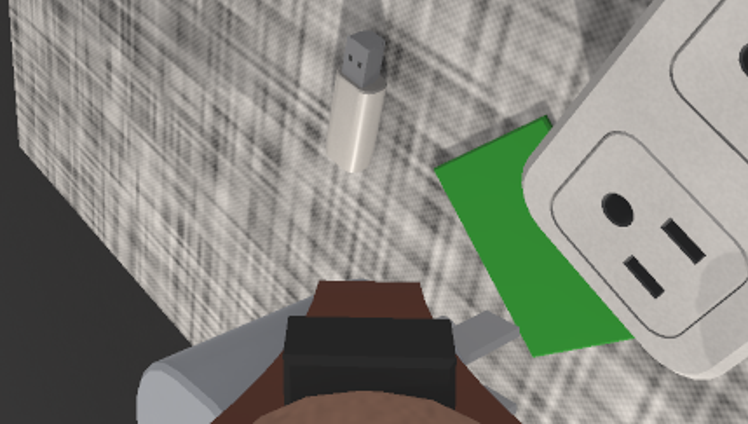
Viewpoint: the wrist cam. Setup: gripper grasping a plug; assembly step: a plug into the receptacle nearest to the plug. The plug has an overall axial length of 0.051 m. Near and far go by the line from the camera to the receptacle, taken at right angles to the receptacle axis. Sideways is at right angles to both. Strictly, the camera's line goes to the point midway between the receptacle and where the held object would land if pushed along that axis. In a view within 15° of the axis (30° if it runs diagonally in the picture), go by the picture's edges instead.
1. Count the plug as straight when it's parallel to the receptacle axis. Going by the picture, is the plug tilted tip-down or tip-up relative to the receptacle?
tip-down
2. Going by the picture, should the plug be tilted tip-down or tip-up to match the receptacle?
tip-up
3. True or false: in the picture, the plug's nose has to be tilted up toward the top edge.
True
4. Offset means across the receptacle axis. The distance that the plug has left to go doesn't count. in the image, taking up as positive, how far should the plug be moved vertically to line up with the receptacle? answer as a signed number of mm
-1 mm
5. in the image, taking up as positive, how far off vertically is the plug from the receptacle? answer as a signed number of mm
+1 mm
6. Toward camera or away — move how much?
2 mm toward the camera.
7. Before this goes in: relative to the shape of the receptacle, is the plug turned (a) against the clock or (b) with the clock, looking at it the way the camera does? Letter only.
a
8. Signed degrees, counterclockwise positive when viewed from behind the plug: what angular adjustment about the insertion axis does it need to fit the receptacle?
-36
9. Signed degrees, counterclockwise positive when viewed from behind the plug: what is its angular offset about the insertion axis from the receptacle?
+36
